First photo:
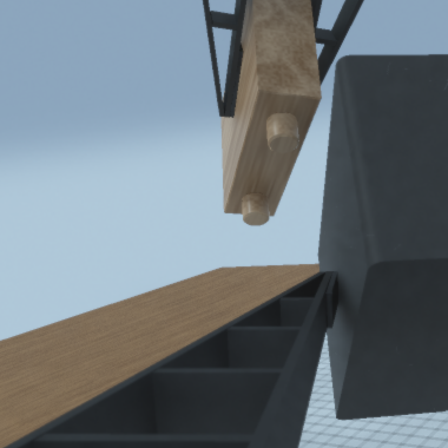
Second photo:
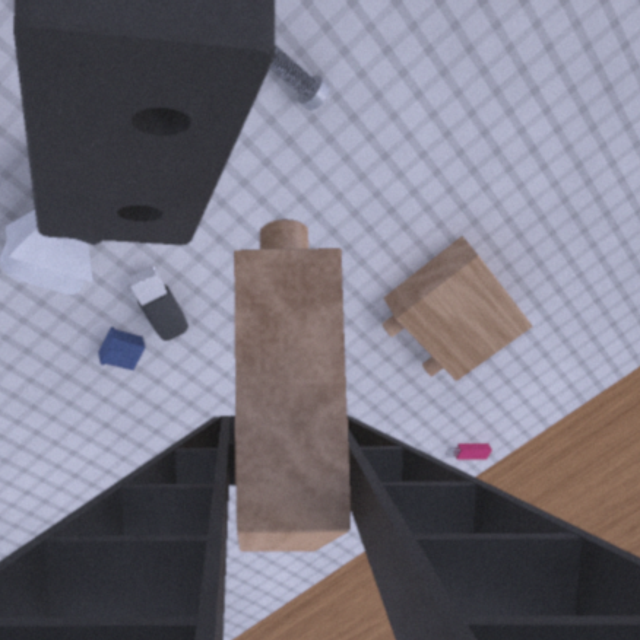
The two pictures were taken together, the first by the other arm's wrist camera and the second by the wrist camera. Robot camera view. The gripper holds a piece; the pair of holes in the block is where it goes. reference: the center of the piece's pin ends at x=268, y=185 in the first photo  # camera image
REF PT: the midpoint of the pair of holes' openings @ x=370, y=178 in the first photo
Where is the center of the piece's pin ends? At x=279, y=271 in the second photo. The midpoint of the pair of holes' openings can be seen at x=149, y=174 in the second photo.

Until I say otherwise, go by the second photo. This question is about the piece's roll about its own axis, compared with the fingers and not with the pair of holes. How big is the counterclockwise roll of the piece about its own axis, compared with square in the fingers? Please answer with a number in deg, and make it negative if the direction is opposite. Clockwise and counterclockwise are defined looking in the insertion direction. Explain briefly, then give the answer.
Across its leading end, its midline runs from x=258, y=271 to x=299, y=271
Square in the fingers, that would run from x=258, y=271 to x=299, y=271
So it's rolled about 0°
Answer: 0

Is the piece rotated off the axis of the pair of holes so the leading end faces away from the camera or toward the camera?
away

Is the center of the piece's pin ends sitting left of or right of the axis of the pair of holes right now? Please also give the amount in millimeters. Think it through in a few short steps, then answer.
Leading end at x=279, y=271, pair of holes at x=149, y=174
Gap along the axis ≈ 11.8 mm
Pushed straight in, it lands at x=279, y=215
Its miss has a component of 129.7 px right
Scale that way ≈ 5.17 px/mm
Offset = 129.7 / 5.17 = 25.1 mm
Answer: right, 25.1 mm

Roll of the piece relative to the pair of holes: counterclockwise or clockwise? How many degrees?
counterclockwise, 12°

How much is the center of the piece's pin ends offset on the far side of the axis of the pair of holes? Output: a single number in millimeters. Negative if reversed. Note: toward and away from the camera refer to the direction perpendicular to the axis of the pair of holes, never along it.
20.9
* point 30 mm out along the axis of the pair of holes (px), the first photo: x=357, y=102
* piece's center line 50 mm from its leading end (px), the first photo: x=260, y=61
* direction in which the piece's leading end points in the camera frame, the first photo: [0.11, 0.89, -0.43]
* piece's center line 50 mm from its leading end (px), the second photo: x=283, y=515
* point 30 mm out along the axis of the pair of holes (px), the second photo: x=146, y=336
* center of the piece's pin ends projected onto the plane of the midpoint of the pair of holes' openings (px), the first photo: x=270, y=216
